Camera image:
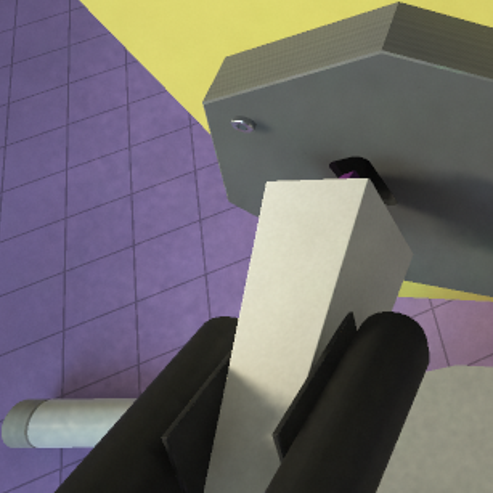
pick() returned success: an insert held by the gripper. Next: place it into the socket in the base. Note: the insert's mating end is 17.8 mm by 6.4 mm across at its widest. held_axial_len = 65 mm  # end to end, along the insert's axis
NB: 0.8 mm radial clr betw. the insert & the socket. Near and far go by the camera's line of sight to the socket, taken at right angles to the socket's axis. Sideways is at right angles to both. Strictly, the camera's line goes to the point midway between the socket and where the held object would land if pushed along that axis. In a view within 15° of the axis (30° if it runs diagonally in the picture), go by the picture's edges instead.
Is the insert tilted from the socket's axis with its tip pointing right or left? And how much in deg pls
left, 2°
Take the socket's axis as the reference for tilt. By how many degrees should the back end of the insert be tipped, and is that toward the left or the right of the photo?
2°, toward the left.
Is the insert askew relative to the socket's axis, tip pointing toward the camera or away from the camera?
away
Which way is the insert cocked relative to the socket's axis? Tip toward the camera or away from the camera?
away
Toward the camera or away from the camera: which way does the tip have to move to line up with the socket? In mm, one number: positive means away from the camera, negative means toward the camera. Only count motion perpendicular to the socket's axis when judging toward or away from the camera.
-1
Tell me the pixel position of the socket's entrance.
(362, 181)
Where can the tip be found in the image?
(355, 185)
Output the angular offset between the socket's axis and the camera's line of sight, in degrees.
65°
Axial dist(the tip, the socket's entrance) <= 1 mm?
yes
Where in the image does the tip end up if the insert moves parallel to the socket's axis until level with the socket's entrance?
(356, 182)
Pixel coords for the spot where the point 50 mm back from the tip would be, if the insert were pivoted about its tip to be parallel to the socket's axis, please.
(270, 439)
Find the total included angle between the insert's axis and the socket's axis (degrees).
7°
